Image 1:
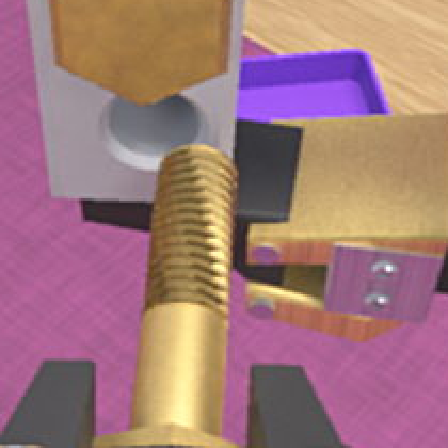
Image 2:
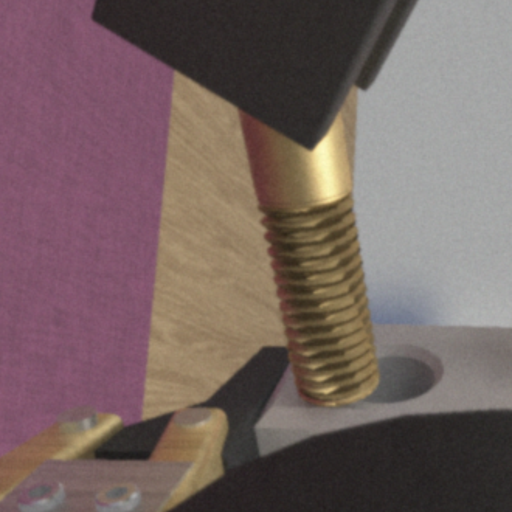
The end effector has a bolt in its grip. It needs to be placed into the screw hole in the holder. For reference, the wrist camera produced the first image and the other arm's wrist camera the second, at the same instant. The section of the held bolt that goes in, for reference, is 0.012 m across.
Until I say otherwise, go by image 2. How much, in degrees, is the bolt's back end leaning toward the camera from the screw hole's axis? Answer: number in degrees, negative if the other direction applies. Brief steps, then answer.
Tip at [338, 385]
30 mm back along its center line: [301, 177]
If it were straight, that would be at [312, 179]
The difference has a component of 3.4 px away from the camera
At about 2.51 px/mm, that's 3.4 / 2.51 = 1.4 mm
Its back end leans asin(1.4 / 30) = 3° that way, so its tip points toward the camera
Answer: -3
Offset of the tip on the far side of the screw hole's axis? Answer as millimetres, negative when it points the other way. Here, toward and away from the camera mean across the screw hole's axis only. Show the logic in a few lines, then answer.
Image 2: tip at [338, 385], screw hole at [389, 371]
Image 1: tip at [197, 170], screw hole at [153, 130]
Let g be the gap along the axis, d the offset away from image 2's camera, and s the offset to the right in image 2
s ≈ -7.5 mm
In image 2 it looks -1.2 mm out along the axis: 0.84 g + 0.54 d + 0.02 s = -1.2
In image 1 it looks 7.0 mm across the axis (right is positive): -0.95 d - 0.33 s = 7.0
Solving: g = 1.8 mm, d = -4.8 mm
Answer: -4.8
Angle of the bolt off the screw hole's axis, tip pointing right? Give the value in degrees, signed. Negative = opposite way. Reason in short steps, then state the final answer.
Tip at [338, 385]
30 mm back along its center line: [301, 177]
If it were straight, that would be at [312, 179]
The difference has a component of 10.3 px left
At about 8.42 px/mm, that's 10.3 / 8.42 = 1.2 mm
Its back end leans asin(1.2 / 30) = 2° that way, so its tip points right
Answer: 2
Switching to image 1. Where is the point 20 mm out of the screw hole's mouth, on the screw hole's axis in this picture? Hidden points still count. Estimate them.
[145, 233]
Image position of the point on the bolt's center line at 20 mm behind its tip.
[188, 279]
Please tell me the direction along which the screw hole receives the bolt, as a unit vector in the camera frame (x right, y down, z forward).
[0.05, -0.80, 0.59]
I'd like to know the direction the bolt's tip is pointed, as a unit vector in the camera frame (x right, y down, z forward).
[0.08, -0.83, 0.55]
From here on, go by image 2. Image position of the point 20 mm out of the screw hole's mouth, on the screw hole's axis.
[379, 249]
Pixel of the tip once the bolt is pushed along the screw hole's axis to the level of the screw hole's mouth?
[340, 396]
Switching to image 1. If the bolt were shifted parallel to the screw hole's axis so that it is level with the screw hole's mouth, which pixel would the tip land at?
[197, 161]
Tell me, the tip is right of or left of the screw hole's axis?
right
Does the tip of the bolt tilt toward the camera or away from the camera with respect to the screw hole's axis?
toward
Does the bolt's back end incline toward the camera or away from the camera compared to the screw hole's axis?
away
